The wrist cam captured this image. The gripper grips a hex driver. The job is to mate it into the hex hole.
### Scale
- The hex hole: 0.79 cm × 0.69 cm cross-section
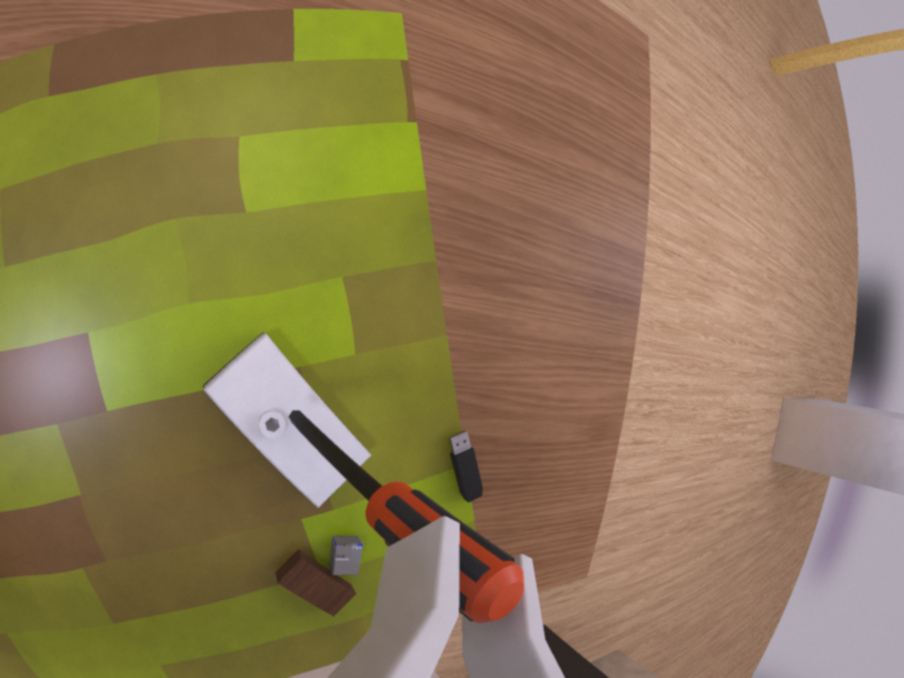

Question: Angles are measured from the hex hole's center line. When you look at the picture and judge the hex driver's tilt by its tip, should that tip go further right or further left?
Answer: The tip should go further right.

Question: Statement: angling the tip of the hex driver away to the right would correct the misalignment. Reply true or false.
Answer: true

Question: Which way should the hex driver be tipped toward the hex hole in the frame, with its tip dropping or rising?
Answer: dropping

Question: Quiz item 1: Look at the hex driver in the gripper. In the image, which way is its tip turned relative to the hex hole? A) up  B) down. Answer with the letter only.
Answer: A

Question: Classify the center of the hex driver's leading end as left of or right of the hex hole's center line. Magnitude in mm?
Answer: 8.7 mm right

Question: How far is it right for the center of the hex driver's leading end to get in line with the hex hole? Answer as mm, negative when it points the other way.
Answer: -8.7
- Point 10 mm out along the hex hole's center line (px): [275, 429]
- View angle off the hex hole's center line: 14.5°
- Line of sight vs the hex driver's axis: 29.0°
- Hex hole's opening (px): [272, 424]

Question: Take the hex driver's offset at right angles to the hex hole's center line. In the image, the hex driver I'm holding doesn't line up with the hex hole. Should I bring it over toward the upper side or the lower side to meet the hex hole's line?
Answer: lower

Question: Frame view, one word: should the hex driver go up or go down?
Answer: down

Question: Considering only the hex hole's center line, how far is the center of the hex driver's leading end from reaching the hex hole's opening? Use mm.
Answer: Unclear when looking along the axis: probably 0 to 23 mm. A look from the side would help.
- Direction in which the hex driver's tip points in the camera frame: [-0.64, -0.20, 0.74]
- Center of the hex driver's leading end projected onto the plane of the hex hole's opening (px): [288, 409]
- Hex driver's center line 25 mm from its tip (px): [315, 436]
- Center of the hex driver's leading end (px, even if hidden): [295, 416]
